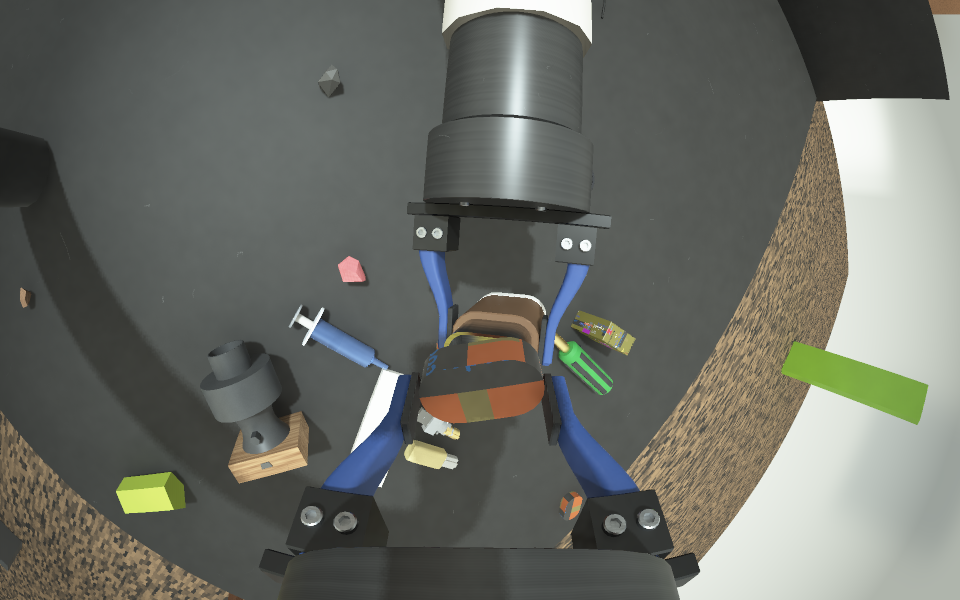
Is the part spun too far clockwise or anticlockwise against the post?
anticlockwise

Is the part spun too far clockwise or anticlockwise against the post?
anticlockwise

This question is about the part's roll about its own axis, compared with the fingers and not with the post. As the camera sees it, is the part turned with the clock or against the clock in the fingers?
against

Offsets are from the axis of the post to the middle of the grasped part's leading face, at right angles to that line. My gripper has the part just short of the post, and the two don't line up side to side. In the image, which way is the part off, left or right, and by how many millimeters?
Right, 5.0 mm

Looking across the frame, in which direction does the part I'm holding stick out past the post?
To the right.

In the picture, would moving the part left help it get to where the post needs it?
Yes

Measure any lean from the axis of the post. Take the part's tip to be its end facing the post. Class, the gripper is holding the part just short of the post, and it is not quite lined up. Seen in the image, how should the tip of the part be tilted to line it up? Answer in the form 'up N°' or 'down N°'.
down 17°

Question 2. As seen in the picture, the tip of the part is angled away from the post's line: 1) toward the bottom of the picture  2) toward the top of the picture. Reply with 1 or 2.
2

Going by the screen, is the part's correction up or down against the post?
The correction is down on the screen.

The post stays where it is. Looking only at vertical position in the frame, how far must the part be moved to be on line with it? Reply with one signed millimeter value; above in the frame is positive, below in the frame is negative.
-4.6 mm

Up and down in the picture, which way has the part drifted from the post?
Up

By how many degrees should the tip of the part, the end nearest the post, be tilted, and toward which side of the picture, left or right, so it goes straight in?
13° to the right

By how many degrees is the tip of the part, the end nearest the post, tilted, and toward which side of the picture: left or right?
13° to the left
